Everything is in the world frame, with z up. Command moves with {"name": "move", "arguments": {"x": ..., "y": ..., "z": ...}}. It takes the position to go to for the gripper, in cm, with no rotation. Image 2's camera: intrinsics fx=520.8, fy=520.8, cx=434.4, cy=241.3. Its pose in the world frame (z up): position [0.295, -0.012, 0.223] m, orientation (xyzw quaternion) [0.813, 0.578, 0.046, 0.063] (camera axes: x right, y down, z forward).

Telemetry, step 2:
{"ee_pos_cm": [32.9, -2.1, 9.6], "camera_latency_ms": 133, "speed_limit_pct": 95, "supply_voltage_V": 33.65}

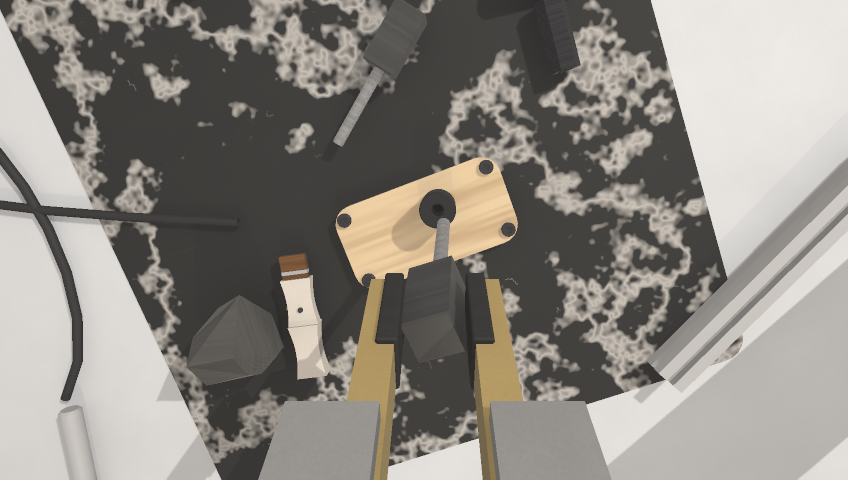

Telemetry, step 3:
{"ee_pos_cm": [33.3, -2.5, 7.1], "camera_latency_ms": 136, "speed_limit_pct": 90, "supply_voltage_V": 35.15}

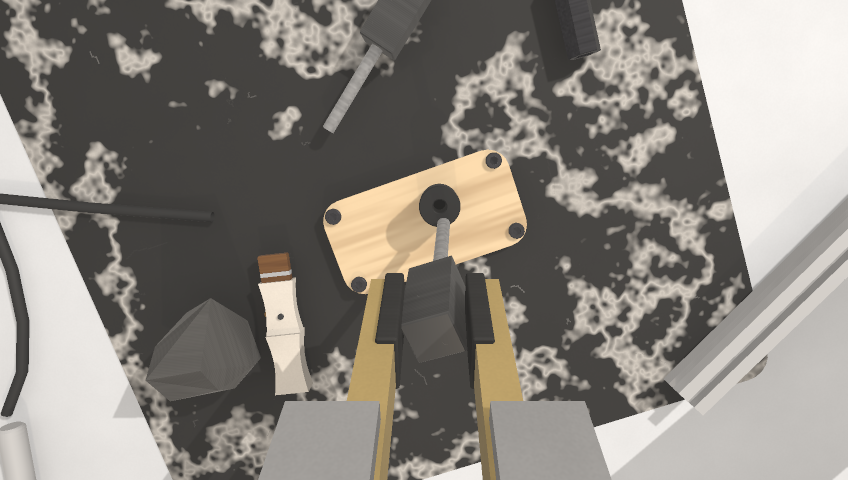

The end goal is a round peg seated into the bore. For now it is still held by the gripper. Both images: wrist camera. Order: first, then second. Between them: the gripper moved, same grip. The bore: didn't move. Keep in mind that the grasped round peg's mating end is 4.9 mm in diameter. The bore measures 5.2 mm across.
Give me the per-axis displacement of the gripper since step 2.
[0.4, -0.4, -2.5]
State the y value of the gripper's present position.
-2.5
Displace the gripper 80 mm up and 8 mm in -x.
{"name": "move", "arguments": {"x": 32.5, "y": -2.5, "z": 15.1}}
